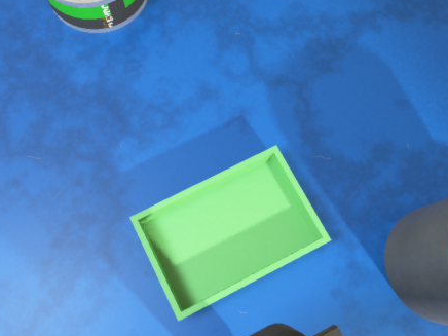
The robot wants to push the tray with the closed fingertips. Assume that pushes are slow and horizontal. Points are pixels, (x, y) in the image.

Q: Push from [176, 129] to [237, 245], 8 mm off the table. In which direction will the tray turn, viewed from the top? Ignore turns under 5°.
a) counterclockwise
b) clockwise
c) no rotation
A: c
